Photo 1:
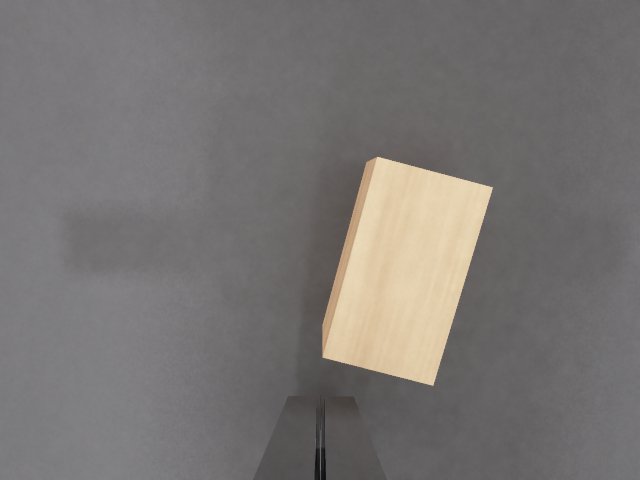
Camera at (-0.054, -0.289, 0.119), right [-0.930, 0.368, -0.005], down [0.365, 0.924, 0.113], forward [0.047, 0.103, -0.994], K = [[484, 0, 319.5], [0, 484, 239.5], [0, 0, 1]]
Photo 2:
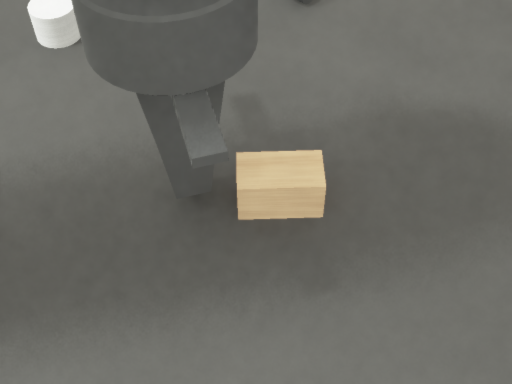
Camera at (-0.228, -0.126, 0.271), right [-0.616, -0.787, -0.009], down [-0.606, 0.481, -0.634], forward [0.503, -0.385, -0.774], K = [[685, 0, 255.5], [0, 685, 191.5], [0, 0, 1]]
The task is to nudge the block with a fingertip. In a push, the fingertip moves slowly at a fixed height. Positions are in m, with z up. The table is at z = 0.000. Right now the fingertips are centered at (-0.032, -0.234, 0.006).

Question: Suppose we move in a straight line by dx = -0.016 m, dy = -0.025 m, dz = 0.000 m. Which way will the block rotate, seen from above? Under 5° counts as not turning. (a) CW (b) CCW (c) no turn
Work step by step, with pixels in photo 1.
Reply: The push goes from (320, 428) to (343, 310).
In photo 1, it goes mostly up.
The center of mass is at (397, 264). Projected to the push's height, it's at (393, 260).
The push's line passes left of the center of mass.
Pushing up, left of the center of mass, turns it clockwise.
Answer: a
